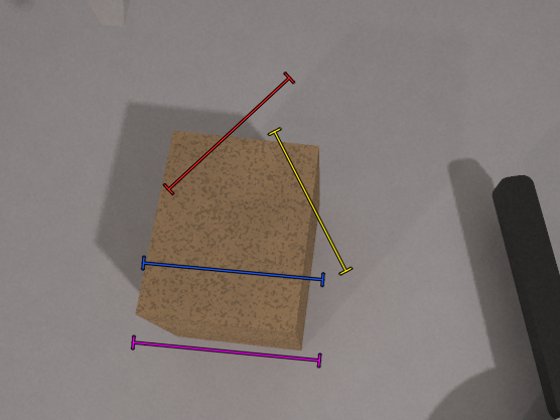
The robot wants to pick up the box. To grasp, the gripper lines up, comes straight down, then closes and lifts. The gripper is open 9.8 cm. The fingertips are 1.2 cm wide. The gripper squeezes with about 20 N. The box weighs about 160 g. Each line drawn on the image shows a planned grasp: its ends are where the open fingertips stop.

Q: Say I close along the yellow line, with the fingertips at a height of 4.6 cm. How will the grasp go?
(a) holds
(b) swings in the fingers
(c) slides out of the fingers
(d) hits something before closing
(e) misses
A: c
